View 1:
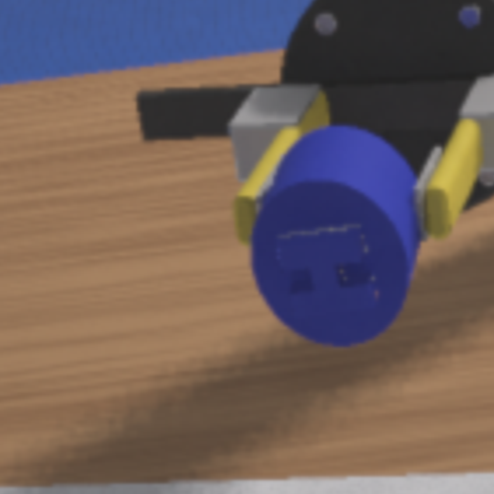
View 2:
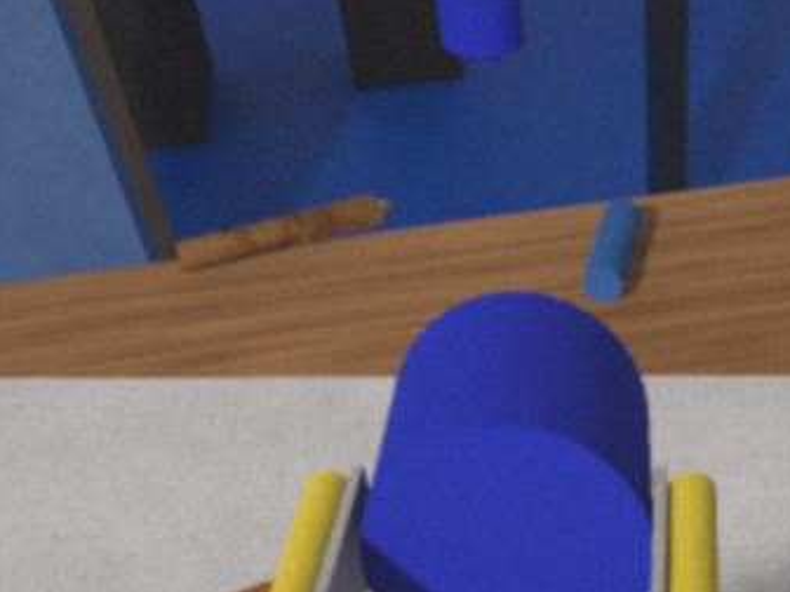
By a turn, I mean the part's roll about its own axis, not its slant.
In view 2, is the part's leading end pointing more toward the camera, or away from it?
away

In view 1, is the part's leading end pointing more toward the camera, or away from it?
toward

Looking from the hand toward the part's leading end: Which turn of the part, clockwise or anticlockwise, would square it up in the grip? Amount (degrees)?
anticlockwise, 4.2 degrees
